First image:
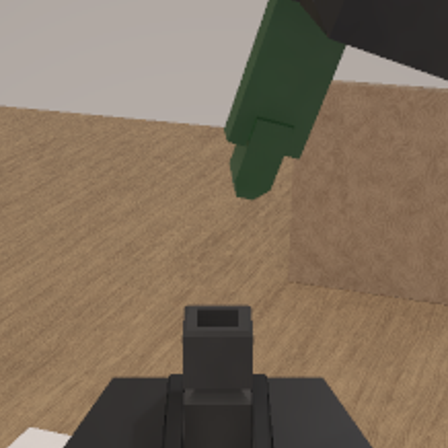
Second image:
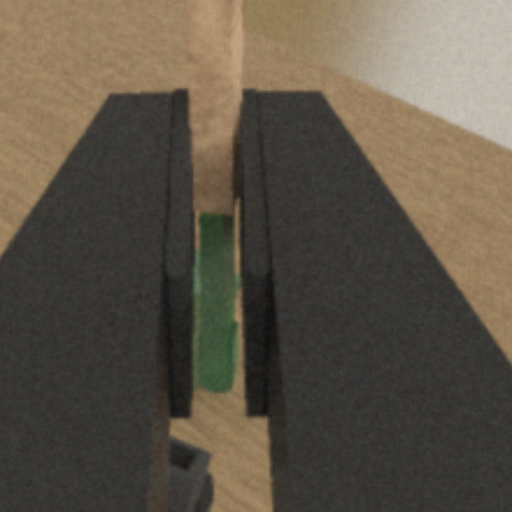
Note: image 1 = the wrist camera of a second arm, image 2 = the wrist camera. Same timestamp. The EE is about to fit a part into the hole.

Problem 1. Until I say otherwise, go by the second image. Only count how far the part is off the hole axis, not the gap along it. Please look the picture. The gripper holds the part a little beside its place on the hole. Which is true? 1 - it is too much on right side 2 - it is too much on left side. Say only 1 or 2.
1
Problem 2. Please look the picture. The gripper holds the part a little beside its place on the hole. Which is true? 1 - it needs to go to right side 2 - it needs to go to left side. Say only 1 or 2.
2
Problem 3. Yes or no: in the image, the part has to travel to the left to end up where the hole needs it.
Yes
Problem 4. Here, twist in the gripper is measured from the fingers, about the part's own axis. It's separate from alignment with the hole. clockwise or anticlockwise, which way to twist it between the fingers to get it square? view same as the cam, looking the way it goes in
anticlockwise
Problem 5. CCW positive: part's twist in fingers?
-10°
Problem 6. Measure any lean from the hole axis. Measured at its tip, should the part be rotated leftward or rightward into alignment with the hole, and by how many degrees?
Leftward, 13°
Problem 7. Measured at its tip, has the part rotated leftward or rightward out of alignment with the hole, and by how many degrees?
Rightward, 13°
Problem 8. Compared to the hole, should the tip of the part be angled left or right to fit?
Left.
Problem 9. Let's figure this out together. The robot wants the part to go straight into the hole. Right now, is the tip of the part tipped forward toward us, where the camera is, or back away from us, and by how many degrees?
Back away from us, 16 degrees.
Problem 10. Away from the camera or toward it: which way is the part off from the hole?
toward
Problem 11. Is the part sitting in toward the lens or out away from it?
in
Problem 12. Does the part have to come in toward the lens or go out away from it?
out
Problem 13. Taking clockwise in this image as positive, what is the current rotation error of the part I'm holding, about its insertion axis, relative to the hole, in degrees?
-10°
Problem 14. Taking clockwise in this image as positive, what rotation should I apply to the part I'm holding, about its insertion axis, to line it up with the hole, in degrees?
+10°
